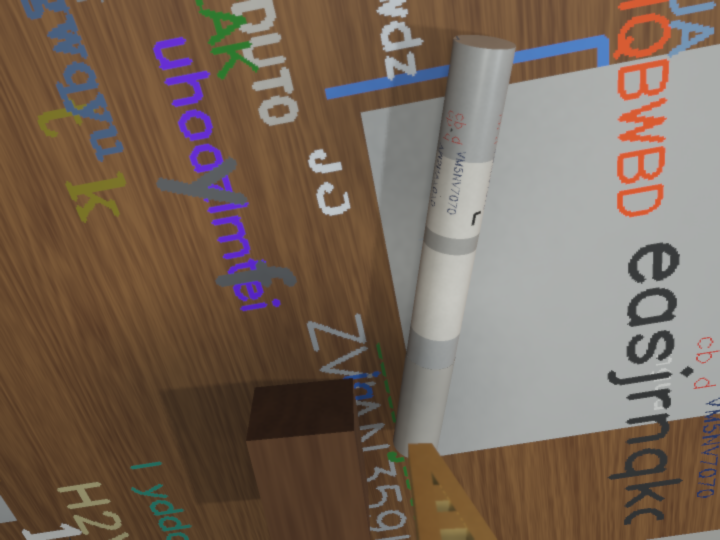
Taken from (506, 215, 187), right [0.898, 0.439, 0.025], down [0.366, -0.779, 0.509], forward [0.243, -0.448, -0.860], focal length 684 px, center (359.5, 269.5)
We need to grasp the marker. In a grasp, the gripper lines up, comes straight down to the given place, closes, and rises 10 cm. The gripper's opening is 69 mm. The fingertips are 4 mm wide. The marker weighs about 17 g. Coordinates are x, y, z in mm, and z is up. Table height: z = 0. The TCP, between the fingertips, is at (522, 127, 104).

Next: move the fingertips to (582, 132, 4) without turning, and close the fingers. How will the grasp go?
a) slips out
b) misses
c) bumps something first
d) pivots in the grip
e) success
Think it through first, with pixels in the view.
Open fingertips: (337, 273) and (558, 262)
Their height above the table: 4 mm
Way in: clear.
The fingers overlap it by 12 mm from their tips.
Width at the pads: 16 mm
Once gripped, the pads press on it about 5° from head-on.
Weight: about 17 g
Center of mass: (444, 277), 1 mm horizontally from the middle of where it's gripped
The pads can hold that.
Answer: e
